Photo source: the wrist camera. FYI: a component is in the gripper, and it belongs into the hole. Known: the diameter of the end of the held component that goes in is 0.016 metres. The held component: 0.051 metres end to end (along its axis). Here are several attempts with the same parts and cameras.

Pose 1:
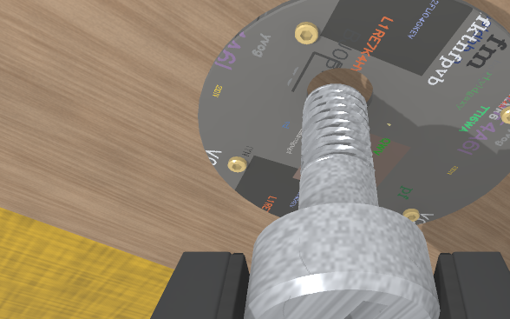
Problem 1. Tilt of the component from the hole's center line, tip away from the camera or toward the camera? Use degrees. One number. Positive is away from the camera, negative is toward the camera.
0
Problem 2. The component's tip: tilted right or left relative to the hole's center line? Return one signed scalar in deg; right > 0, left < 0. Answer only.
-1
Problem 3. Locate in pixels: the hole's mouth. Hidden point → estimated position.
(340, 94)

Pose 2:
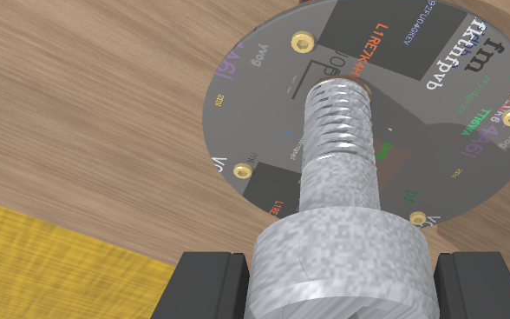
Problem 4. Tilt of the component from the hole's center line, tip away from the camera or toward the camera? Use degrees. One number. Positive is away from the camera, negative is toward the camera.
-3
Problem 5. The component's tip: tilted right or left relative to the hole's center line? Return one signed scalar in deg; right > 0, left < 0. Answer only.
-1
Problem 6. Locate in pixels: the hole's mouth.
(339, 100)

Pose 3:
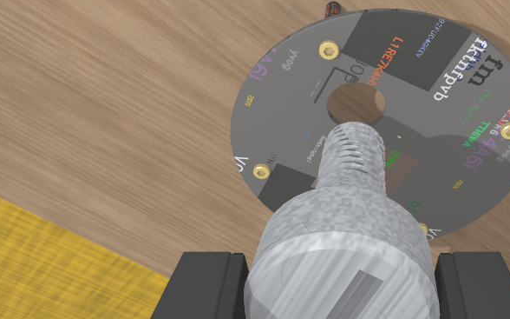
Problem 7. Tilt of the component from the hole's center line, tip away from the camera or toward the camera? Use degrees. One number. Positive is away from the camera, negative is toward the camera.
11
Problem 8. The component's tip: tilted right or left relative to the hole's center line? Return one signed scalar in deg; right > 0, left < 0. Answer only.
3
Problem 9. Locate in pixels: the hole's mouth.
(356, 106)

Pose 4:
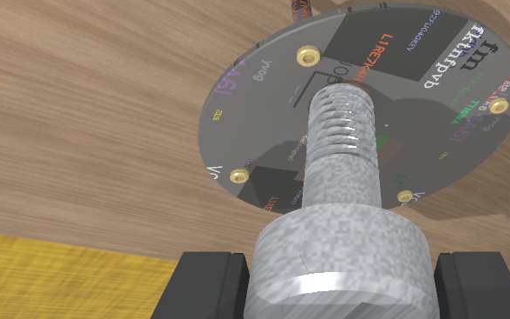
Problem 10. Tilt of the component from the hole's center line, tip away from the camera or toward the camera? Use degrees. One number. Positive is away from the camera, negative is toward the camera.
8
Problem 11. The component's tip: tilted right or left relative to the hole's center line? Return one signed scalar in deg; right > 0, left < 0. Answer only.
8
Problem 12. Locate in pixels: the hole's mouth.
(340, 105)

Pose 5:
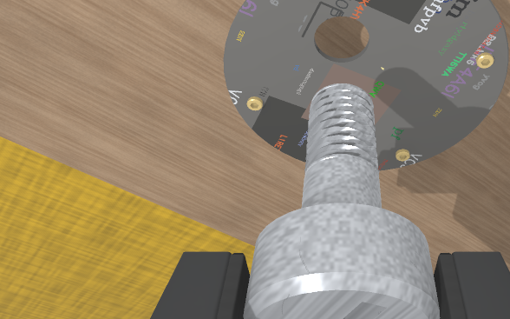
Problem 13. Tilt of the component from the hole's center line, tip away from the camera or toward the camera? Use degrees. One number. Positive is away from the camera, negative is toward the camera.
0
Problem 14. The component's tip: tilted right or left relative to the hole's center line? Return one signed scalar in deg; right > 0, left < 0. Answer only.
0
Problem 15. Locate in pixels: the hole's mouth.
(341, 40)

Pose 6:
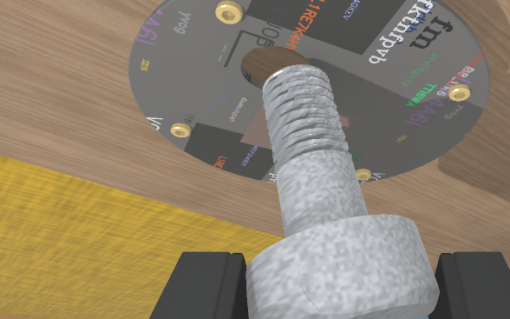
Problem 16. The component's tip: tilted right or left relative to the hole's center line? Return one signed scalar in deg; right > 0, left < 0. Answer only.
-14
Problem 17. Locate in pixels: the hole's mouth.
(276, 70)

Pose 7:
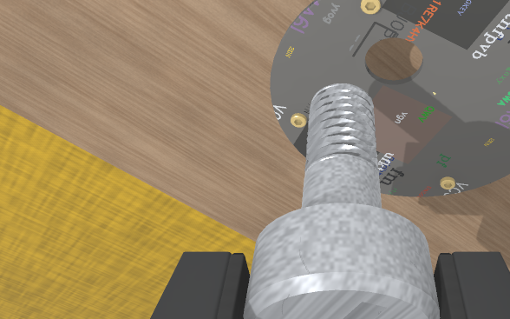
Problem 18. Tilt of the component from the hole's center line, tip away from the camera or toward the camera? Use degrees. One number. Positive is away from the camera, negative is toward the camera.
-1
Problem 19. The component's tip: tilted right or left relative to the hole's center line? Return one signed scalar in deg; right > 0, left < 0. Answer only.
-5
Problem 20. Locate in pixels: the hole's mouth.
(393, 62)

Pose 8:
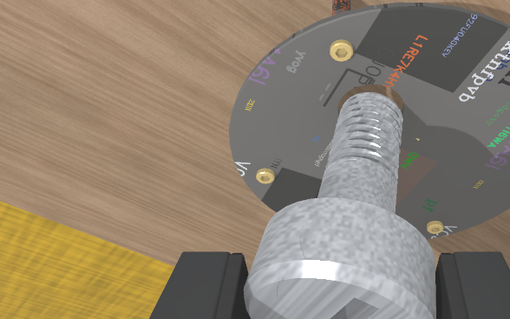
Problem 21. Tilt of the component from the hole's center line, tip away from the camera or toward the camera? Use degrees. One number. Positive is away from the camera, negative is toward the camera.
5
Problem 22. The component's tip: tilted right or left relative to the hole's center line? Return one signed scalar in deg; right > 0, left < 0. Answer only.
9
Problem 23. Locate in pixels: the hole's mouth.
(370, 109)
